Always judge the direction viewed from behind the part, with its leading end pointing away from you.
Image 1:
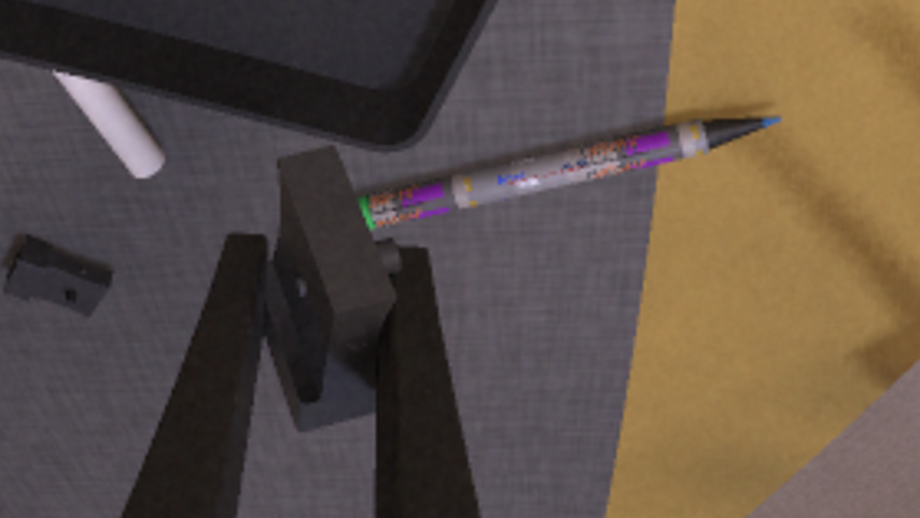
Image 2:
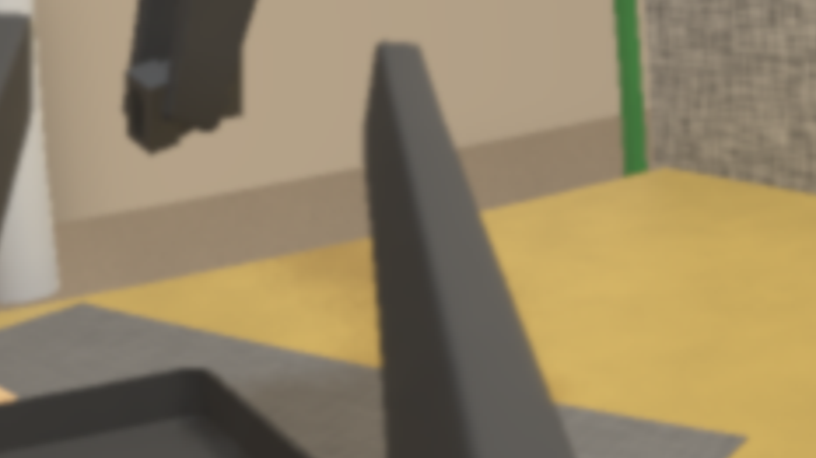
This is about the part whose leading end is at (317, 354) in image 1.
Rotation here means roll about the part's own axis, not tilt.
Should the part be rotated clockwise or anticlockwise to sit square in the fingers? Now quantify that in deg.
22 degrees clockwise
